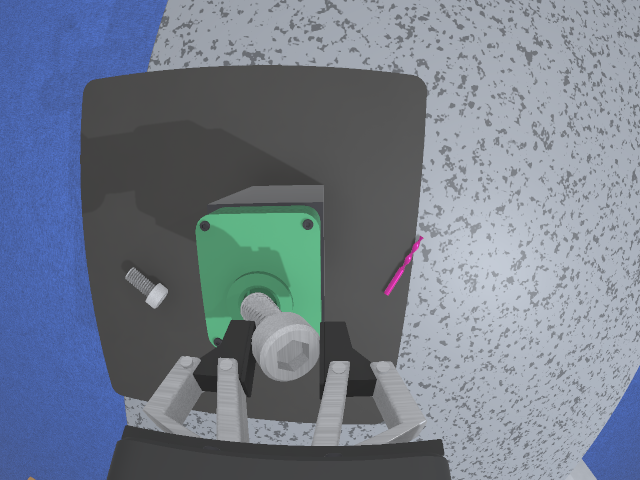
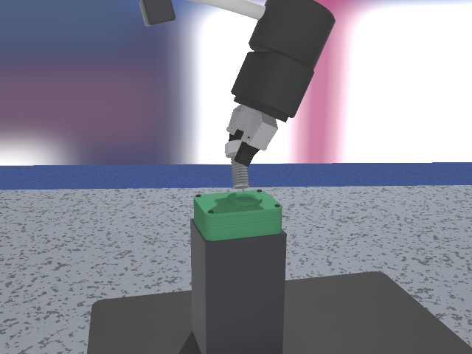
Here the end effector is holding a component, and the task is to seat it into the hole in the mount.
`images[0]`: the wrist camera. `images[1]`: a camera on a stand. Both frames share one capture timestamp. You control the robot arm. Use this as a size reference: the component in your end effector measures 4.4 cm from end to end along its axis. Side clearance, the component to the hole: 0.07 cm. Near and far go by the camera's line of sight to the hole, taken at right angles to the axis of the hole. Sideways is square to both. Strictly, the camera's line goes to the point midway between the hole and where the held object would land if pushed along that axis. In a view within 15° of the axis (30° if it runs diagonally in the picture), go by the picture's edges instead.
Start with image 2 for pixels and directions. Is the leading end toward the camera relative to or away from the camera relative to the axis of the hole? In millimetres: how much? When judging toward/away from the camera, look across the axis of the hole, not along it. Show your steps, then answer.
Image 2: leading end at (241, 187), hole at (244, 196)
Image 1: leading end at (255, 307), hole at (259, 305)
Let g be the gap along the axis, d the offset away from image 2's camera, and s the offset to the right in image 2
s ≈ -3.5 mm
In image 2 it looks 9.2 mm out along the axis: 0.96 g + 0.3 d = 9.2
In image 1 it looks -1.0 mm across the axis (right is positive): 0.99 d + 0.13 s = -1.0
Solving: g = 9.8 mm, d = -0.6 mm
Final answer: Toward, 0.6 mm
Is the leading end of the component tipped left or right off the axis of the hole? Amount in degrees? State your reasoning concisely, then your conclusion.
Leading end at (241, 187)
30 mm back along its center line: (238, 157)
If it were straight, that would be at (241, 156)
The difference has a component of 3.2 px left
At about 1.05 px/mm, that's 3.2 / 1.05 = 3.0 mm
Its rear end leans asin(3.0 / 30) = 6° that way, so its leading end points right
Final answer: Right, 6°
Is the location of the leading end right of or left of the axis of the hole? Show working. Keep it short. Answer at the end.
Leading end at (241, 187), hole at (244, 196)
Gap along the axis ≈ 9.8 mm
Pushed straight in, it lands at (241, 197)
Its miss has a component of 3.6 px left
Scale that way ≈ 1.04 px/mm
Offset = 3.6 / 1.04 = 3.5 mm
Final answer: Left
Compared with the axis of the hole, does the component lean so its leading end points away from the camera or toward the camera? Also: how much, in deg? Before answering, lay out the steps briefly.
If it were straight, the component would be seen about 74° from end-on
It's seen about 101° from end-on
Its rear end leans 101 - 74 = 27° away from the camera, so its leading end points toward the camera
Final answer: Toward, 27°
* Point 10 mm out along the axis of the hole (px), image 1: (255, 314)
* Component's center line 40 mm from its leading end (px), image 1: (289, 350)
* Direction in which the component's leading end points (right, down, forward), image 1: [-0.47, -0.24, 0.85]
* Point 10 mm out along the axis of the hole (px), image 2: (244, 186)
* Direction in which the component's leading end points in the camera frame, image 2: [0.09, 0.97, -0.22]
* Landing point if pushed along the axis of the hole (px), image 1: (259, 299)
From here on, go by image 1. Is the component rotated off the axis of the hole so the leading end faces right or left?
Left
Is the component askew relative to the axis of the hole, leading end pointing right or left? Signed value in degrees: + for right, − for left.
-26
